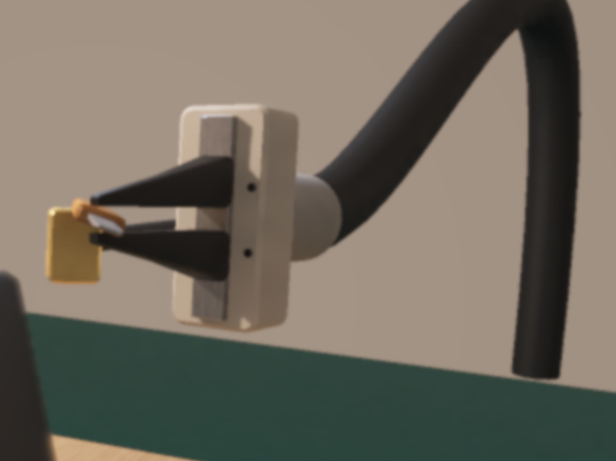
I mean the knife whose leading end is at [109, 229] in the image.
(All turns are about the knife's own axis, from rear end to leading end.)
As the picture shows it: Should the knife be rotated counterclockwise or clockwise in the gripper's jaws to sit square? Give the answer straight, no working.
counterclockwise
